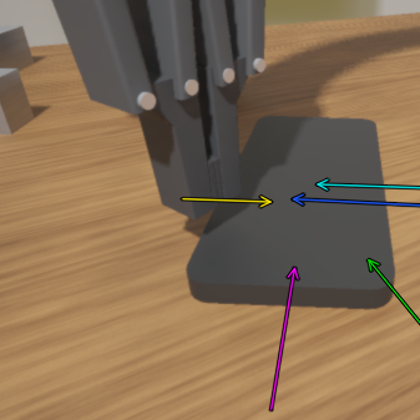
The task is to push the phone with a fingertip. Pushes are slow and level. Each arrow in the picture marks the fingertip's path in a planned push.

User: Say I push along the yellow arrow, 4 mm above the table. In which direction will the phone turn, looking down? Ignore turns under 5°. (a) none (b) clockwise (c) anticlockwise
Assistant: c
